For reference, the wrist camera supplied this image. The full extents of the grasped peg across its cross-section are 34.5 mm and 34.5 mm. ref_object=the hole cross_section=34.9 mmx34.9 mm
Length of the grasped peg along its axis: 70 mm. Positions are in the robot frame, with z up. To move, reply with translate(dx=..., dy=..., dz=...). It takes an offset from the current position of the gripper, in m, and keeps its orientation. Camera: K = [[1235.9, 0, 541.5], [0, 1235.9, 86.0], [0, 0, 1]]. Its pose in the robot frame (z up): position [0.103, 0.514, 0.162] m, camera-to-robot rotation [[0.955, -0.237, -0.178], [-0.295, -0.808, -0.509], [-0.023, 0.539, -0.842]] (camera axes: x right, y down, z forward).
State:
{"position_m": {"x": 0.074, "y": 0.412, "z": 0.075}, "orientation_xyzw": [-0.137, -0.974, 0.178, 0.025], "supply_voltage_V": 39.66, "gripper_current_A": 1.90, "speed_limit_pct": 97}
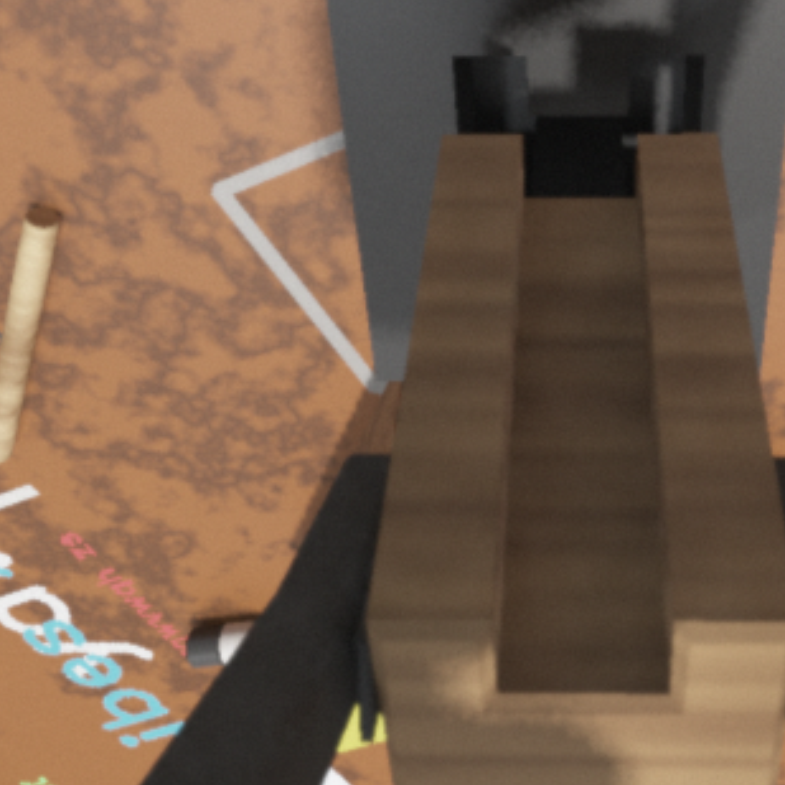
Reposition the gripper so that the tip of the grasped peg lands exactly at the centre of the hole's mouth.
translate(dx=0.000, dy=0.000, dz=-0.018)
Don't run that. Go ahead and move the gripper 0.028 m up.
translate(dx=0.000, dy=0.000, dz=0.028)
